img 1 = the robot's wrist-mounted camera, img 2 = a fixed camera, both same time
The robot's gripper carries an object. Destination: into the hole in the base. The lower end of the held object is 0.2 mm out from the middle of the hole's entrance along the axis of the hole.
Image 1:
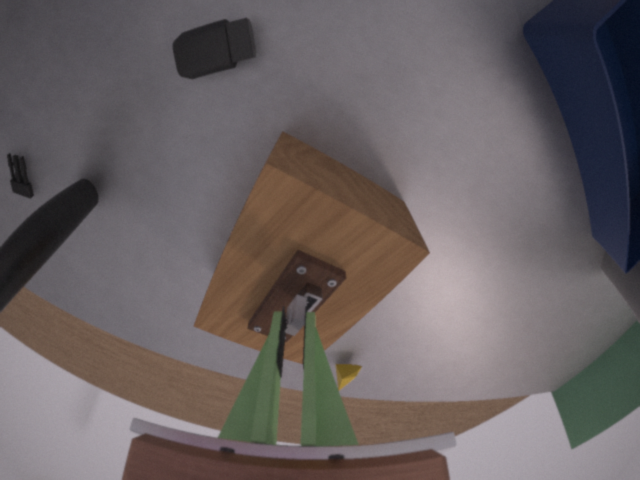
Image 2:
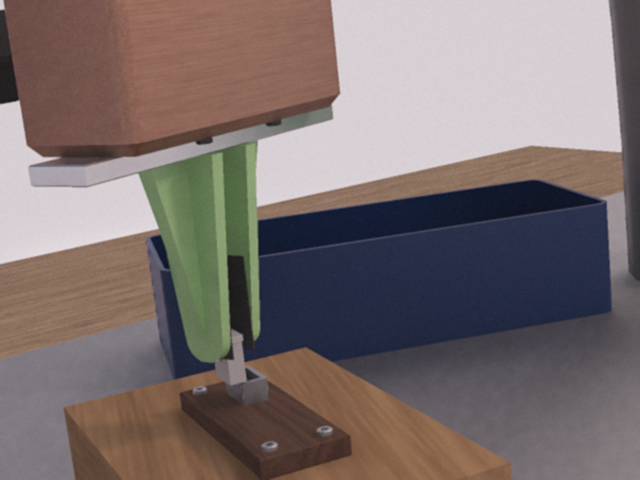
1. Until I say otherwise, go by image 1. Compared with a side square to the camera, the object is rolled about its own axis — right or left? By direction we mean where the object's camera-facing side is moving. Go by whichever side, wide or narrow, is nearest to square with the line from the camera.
Right
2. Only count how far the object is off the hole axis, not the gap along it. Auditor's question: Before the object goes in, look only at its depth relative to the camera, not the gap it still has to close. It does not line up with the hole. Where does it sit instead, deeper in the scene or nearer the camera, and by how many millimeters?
Nearer the camera, 1.0 mm
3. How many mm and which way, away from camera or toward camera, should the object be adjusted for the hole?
1.0 mm away from the camera.
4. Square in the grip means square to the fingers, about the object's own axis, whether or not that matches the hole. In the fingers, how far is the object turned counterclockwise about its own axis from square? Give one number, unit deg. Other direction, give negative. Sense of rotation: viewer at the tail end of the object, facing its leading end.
-28.7
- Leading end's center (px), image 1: (296, 302)
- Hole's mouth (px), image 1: (307, 304)
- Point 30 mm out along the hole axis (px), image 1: (305, 353)
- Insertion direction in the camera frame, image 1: [0.00, -0.59, 0.81]
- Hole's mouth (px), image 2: (245, 374)
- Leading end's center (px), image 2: (231, 379)
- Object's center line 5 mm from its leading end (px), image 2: (229, 364)
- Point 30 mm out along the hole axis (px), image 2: (234, 286)
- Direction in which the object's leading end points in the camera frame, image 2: [0.11, 0.97, 0.22]
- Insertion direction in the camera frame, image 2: [0.10, 0.97, 0.22]
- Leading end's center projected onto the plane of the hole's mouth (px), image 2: (231, 379)
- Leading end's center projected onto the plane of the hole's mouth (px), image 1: (296, 302)
